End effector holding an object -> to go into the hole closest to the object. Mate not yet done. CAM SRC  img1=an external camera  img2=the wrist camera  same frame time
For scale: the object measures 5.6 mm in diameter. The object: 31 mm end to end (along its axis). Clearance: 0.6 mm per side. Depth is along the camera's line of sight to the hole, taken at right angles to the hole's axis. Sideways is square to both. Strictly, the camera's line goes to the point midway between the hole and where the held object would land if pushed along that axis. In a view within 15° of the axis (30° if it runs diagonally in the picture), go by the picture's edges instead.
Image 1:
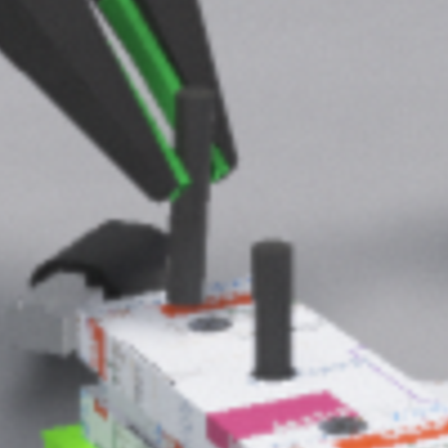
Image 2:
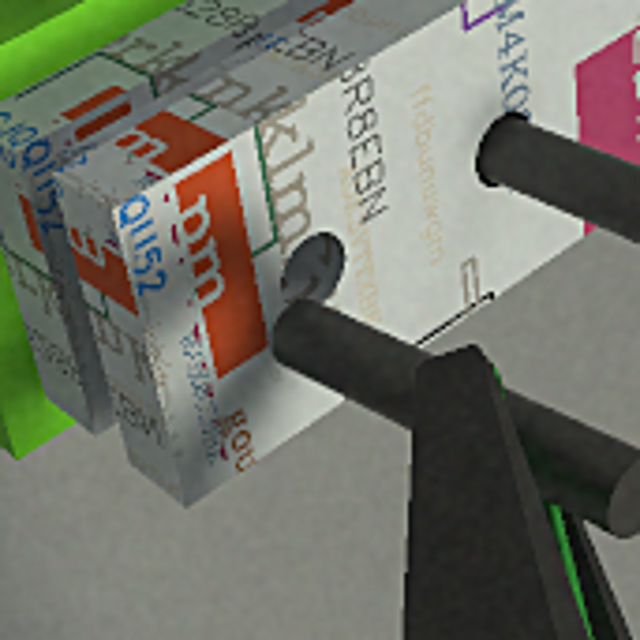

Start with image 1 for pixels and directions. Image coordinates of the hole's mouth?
(210, 325)
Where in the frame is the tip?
(184, 301)
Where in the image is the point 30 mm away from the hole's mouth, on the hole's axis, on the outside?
(204, 123)
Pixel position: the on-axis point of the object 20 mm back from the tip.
(191, 168)
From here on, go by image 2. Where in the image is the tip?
(298, 332)
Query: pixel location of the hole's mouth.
(313, 271)
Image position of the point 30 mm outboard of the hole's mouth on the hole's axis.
(628, 445)
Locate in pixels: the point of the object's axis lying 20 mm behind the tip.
(499, 430)
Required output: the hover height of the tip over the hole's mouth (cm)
0.26
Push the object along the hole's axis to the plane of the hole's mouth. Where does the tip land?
(275, 319)
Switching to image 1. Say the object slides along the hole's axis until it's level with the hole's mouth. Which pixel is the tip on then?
(184, 318)
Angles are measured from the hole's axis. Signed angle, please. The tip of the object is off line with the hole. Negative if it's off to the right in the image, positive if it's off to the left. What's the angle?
5°
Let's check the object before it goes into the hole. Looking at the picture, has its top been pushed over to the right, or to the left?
Right
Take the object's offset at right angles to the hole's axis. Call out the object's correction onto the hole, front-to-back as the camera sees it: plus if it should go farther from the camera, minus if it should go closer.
-3.2 mm
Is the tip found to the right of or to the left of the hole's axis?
Left
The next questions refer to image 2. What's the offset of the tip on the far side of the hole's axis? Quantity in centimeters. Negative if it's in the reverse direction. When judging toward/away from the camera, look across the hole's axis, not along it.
-0.10
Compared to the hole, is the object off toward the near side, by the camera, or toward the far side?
Toward the near side, 1.0 mm.
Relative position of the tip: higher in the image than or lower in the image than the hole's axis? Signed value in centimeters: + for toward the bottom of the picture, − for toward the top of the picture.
+0.47
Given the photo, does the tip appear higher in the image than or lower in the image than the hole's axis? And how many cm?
0.47 cm lower
